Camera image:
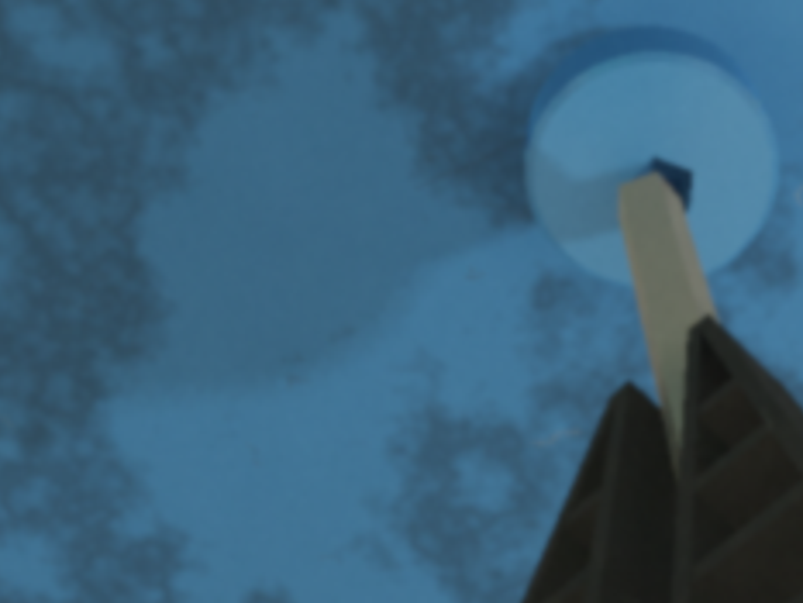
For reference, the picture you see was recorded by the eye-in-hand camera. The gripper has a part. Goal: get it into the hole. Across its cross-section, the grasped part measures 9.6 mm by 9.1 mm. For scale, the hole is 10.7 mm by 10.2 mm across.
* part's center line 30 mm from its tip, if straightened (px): (661, 291)
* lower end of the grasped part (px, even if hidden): (646, 199)
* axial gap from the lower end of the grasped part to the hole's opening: 3.0 mm
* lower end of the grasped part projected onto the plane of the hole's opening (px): (645, 191)
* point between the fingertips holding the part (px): (696, 391)
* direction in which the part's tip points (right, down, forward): [-0.13, -0.38, 0.92]
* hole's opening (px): (661, 189)

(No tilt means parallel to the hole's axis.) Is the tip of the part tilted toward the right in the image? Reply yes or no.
no

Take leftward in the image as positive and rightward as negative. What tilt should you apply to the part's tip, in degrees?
-3°

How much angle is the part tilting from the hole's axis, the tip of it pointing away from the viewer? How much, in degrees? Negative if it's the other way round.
-5

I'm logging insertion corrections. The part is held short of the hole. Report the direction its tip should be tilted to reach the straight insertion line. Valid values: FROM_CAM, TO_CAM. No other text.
FROM_CAM
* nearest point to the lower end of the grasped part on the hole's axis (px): (663, 197)
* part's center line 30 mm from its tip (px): (674, 305)
